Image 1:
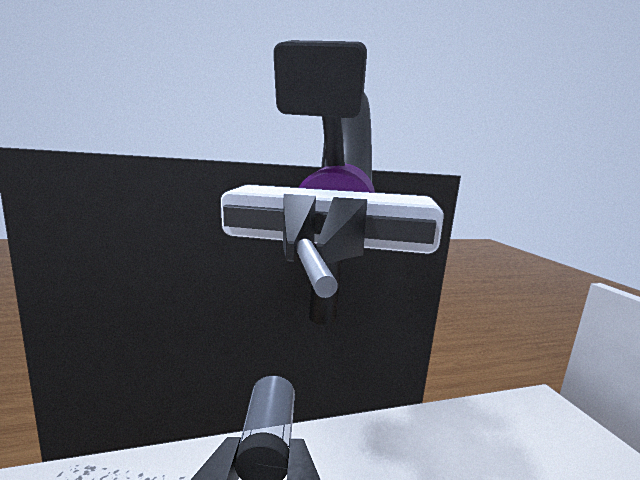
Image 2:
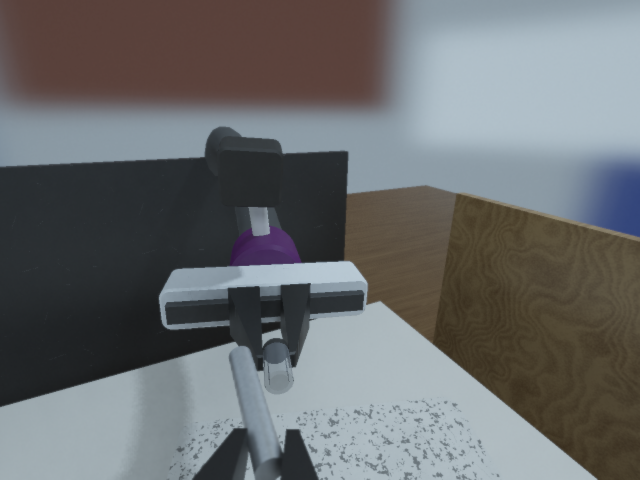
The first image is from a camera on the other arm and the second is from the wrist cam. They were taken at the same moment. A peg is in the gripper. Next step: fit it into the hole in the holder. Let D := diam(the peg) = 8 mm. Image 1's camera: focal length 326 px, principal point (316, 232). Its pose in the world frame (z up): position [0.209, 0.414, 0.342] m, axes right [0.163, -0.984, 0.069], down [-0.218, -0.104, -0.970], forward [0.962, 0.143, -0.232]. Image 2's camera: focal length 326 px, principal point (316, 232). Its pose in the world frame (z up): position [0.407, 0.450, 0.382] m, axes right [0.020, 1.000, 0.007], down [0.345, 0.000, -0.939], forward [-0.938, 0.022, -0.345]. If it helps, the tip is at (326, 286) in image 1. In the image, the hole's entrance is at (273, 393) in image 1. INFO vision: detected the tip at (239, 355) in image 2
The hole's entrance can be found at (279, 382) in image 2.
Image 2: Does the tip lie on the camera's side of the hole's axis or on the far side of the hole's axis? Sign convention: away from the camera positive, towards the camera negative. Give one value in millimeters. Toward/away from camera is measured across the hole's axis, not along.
-29.4
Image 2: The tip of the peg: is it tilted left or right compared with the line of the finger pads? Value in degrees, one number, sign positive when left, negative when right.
22
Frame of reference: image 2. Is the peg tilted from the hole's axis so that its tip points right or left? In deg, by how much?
Left, 11°
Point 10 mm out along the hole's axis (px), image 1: (277, 371)
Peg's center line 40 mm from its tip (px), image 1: (306, 250)
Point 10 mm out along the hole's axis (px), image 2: (281, 400)
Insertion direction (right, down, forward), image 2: [-0.19, -0.30, 0.93]
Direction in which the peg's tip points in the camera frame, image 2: [-0.38, -0.30, 0.88]
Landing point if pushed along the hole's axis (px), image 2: (240, 329)
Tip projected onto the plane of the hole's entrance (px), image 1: (328, 311)
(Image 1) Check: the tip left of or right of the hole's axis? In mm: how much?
Right, 14.5 mm
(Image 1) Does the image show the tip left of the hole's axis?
No
